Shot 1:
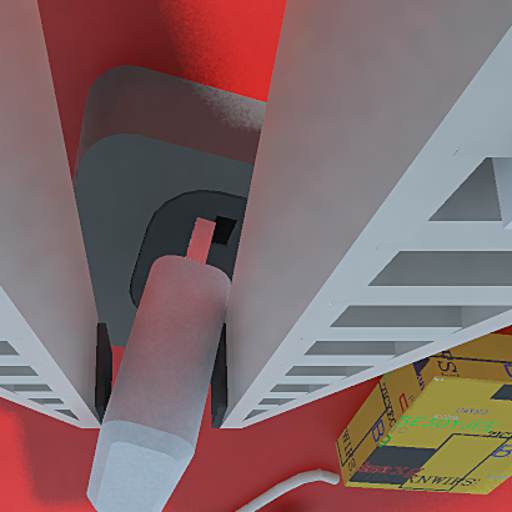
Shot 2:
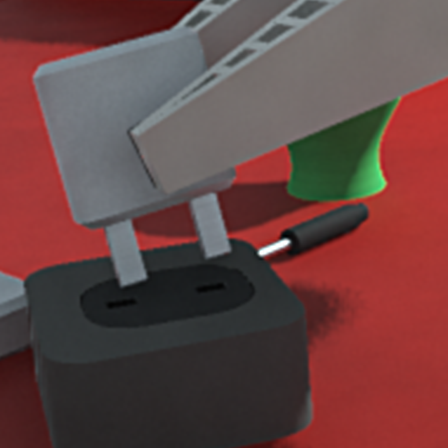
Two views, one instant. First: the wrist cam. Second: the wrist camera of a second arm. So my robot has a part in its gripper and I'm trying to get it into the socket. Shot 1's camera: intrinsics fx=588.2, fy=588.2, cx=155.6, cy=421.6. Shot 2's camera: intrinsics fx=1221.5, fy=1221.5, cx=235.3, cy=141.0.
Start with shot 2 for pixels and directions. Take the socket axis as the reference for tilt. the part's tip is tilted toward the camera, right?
yes
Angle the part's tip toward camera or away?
away
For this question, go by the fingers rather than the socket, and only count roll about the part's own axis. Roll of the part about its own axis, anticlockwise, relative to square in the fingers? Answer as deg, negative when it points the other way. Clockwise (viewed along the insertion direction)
-11
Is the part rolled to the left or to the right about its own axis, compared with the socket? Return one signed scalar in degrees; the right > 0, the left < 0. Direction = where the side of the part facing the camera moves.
4
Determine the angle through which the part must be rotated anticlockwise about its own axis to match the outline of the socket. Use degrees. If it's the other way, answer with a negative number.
-4
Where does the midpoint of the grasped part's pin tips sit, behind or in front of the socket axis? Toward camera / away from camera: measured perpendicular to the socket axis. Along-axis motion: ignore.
behind
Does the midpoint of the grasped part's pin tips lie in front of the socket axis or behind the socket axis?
behind
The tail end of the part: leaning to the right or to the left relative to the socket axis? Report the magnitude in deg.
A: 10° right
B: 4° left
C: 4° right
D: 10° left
D
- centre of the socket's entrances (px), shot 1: (205, 269)
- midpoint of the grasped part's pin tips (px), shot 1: (191, 264)
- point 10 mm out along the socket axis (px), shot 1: (208, 298)
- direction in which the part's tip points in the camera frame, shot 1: [0.23, -0.85, 0.48]
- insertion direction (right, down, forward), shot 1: [-0.01, -0.83, 0.56]
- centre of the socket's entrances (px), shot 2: (167, 294)
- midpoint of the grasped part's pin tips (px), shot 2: (176, 269)
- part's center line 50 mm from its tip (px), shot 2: (120, 72)
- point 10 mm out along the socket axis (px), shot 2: (163, 255)
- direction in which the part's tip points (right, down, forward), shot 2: [0.26, 0.96, 0.10]
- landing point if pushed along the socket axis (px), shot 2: (177, 284)
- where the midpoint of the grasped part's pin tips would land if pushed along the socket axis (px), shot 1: (190, 252)
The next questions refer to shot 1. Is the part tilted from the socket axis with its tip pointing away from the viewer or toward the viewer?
toward
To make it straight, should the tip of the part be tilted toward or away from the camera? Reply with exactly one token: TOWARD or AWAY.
AWAY
